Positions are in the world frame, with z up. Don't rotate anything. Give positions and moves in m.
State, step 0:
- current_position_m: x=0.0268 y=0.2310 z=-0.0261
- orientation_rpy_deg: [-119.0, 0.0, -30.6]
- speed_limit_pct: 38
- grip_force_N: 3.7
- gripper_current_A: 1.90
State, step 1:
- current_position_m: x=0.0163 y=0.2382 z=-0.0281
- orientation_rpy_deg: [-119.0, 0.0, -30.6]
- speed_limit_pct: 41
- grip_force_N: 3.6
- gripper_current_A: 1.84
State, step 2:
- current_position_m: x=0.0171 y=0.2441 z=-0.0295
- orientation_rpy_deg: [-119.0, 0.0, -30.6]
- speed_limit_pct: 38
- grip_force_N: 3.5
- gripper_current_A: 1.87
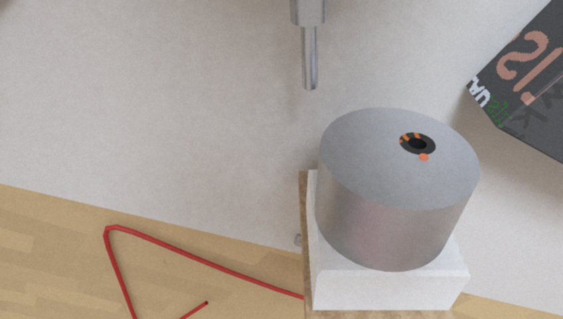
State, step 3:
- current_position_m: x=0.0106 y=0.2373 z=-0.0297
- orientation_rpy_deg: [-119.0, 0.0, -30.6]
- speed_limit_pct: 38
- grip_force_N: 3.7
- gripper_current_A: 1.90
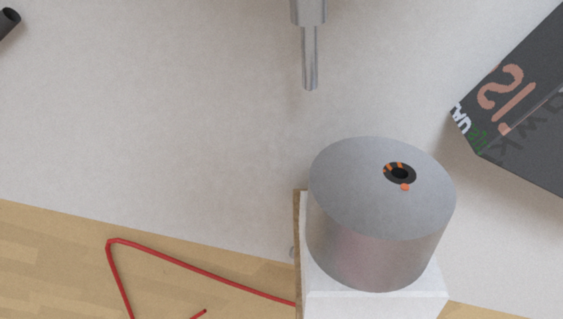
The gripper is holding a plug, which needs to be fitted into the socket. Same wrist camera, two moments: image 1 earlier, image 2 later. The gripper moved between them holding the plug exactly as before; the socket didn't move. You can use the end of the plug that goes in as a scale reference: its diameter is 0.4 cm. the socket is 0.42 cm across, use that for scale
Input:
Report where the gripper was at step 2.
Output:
x=0.0171 y=0.2441 z=-0.0295
